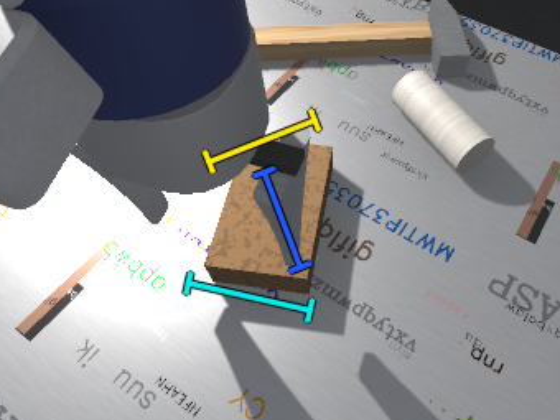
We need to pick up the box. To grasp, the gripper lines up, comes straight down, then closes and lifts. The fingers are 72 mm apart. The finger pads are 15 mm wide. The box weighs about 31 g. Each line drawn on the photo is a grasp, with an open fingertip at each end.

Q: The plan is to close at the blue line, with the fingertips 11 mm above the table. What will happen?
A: A finger hits the box on the way in.
